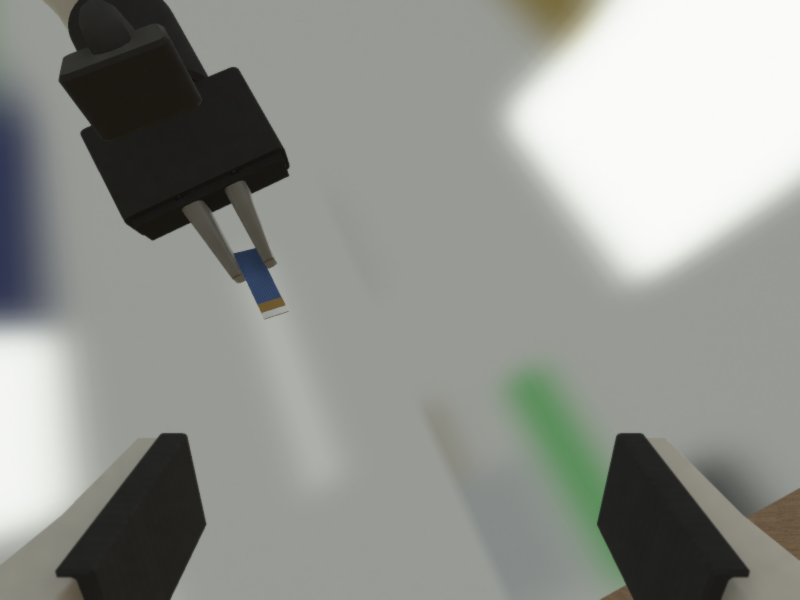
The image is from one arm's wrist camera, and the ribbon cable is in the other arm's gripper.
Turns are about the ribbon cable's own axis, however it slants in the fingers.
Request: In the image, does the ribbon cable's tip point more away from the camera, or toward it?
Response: toward

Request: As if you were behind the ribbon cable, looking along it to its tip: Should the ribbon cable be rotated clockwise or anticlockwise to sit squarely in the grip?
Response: clockwise

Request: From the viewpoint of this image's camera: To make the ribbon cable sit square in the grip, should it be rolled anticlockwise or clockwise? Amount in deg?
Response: anticlockwise, 20°

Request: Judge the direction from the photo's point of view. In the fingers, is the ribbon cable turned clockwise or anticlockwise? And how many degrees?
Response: clockwise, 20°
